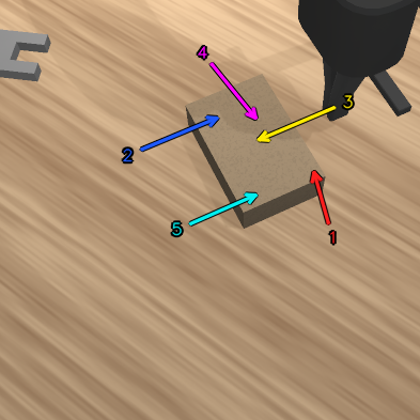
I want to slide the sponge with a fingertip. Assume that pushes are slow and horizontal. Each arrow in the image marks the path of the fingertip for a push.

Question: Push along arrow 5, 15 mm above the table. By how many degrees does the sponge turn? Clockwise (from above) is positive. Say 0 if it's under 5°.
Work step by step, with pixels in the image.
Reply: The push goes from (190, 223) to (255, 195).
In the image, it goes mostly right.
The center of mass is at (253, 149).
The push's line passes below the center of mass.
Pushing right, below the center of mass, turns it counterclockwise.
Answer: -17
